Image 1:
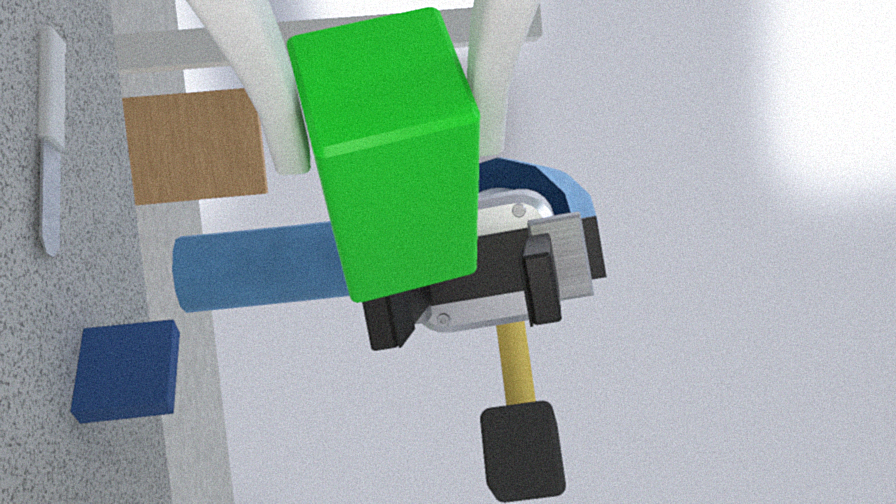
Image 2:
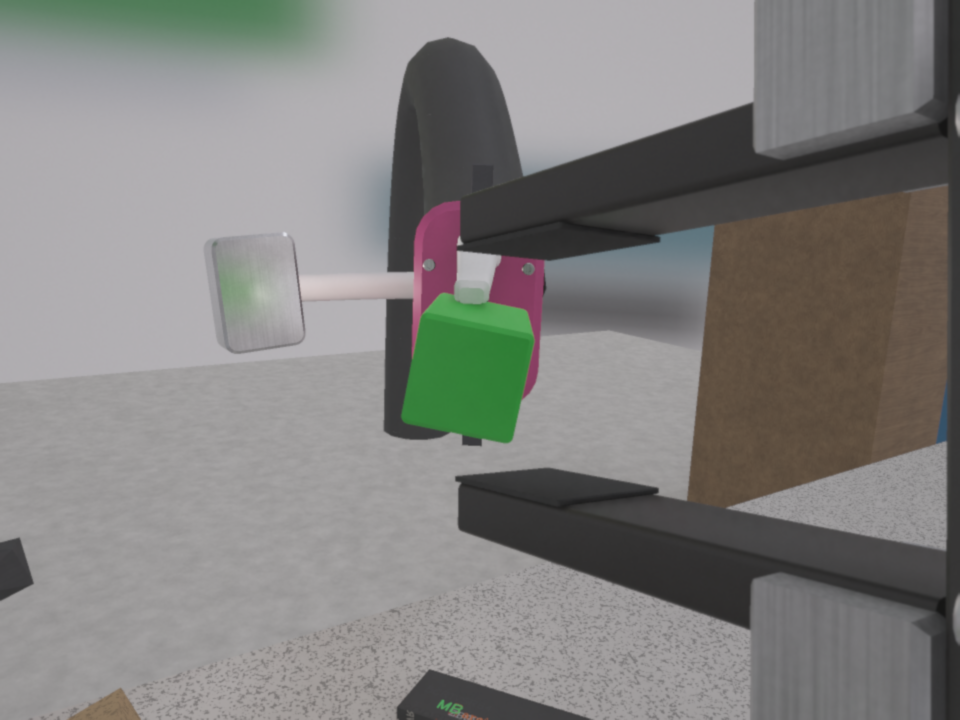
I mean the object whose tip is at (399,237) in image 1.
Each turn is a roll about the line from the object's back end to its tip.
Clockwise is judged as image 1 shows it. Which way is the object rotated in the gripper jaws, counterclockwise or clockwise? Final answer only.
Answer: counterclockwise
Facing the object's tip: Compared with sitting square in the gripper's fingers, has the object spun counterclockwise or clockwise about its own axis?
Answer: clockwise
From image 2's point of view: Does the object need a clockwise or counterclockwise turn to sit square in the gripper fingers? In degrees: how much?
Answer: counterclockwise, 9 degrees
